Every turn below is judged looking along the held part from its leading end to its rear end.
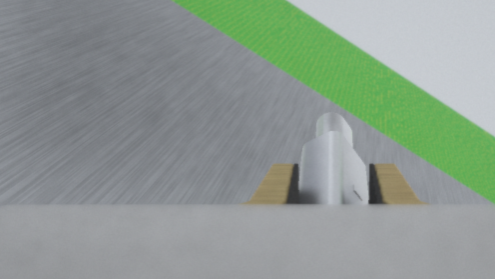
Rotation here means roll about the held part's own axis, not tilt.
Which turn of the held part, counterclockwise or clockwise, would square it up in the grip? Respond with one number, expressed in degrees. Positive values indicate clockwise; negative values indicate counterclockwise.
-31
